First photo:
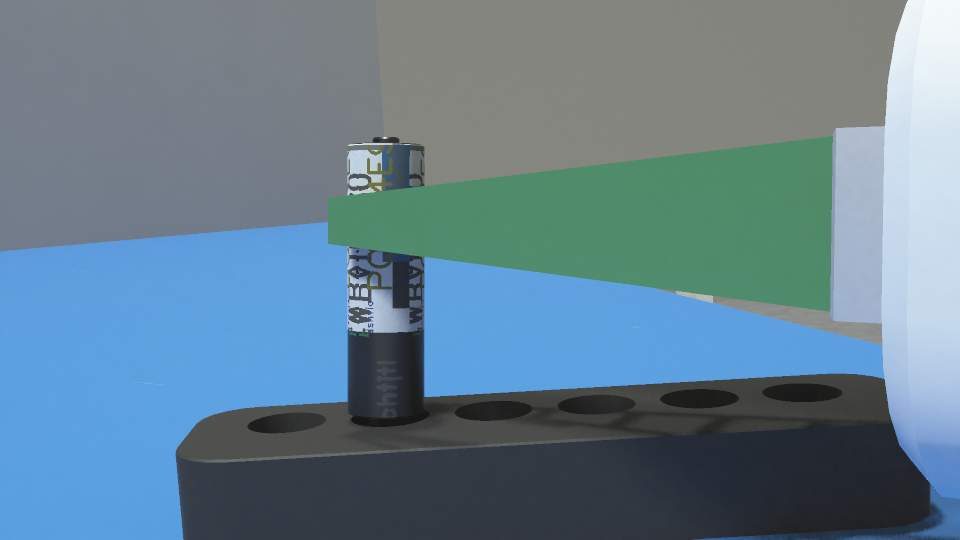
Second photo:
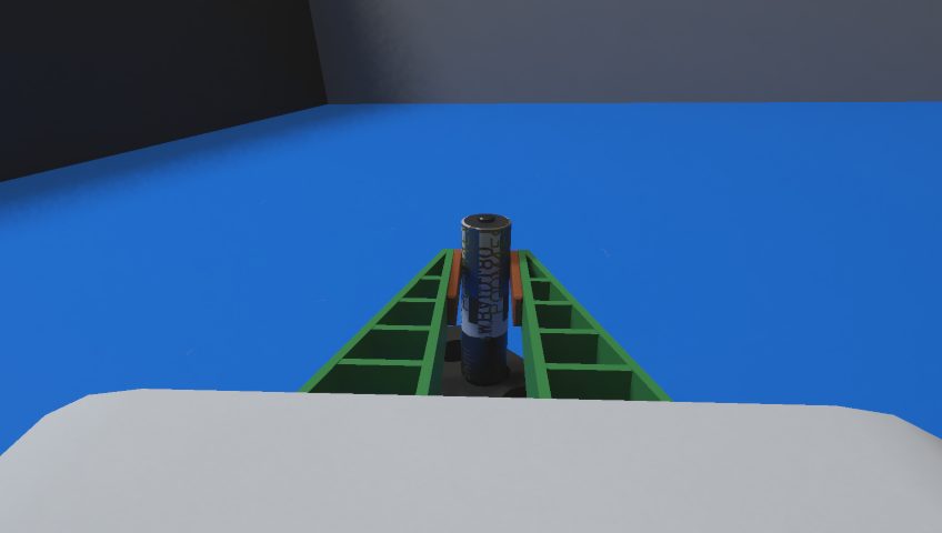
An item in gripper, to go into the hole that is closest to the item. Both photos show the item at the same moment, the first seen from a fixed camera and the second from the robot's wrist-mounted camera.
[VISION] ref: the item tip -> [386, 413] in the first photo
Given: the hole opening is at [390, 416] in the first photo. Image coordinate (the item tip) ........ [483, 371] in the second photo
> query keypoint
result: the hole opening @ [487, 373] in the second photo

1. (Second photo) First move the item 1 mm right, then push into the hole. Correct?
No. Swing the item's top 6° left, pivoting on its lower end. Then make that move, and push it straight in.

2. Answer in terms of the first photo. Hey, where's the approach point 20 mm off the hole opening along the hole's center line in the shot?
[383, 311]

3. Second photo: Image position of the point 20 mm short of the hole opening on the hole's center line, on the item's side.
[481, 317]

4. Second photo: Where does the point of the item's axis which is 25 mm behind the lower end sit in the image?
[485, 299]

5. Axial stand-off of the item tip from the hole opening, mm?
1 mm

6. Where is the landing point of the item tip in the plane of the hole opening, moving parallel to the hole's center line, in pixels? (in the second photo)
[484, 373]

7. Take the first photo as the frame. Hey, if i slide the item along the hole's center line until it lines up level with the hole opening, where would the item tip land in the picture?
[386, 418]
